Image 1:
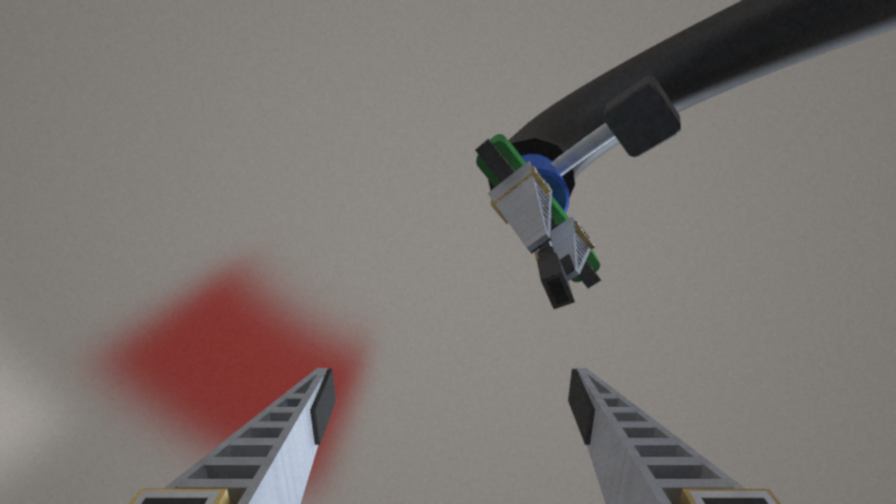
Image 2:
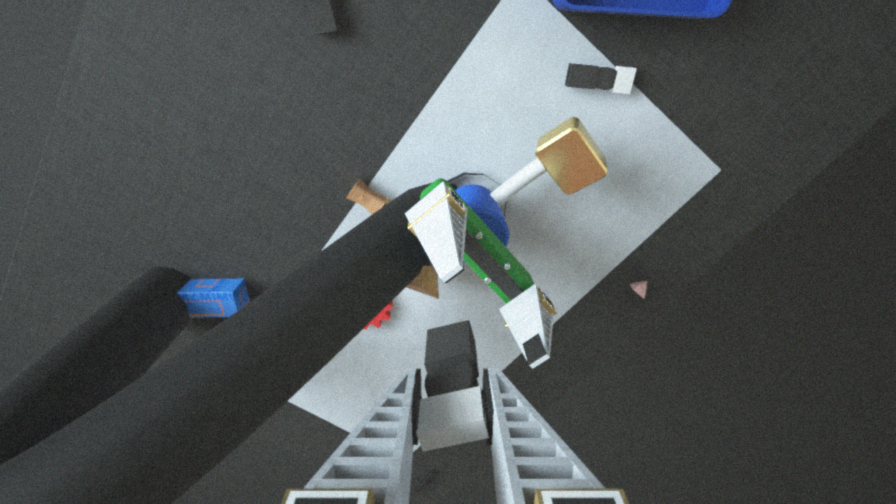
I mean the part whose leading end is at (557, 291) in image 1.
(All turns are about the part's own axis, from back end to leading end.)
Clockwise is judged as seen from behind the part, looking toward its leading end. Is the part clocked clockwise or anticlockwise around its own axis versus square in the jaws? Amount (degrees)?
anticlockwise, 14.9°
